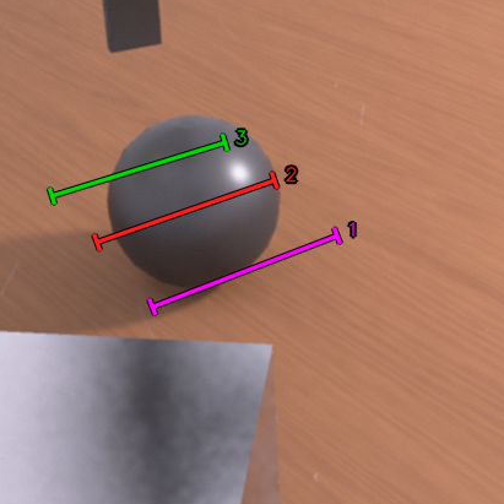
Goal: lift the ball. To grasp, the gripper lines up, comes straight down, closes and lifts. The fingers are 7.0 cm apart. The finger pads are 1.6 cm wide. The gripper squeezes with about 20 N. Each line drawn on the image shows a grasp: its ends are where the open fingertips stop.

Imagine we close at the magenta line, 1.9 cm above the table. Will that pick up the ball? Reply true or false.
false
